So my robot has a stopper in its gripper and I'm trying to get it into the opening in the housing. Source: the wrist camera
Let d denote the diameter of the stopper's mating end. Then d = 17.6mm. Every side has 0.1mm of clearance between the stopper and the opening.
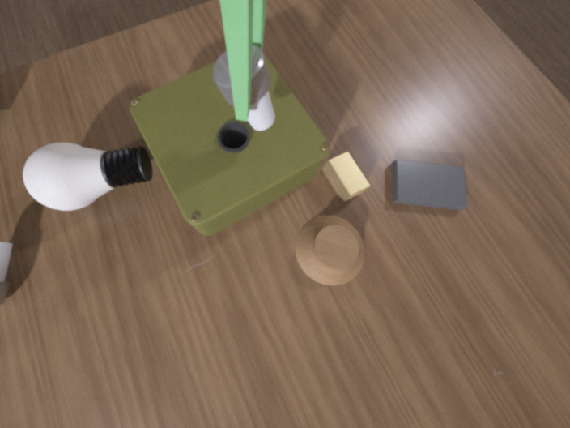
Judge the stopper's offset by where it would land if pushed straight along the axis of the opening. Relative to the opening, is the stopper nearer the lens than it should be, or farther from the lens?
Farther
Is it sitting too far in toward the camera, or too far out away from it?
Too far out away from it
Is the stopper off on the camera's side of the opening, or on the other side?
the other side
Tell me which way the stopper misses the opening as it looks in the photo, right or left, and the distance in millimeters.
Right, 18 millimeters
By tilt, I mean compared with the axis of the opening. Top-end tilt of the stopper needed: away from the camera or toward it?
The top end needs tilting 5° toward the camera.
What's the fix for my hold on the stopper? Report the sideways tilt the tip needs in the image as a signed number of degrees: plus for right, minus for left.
-19°
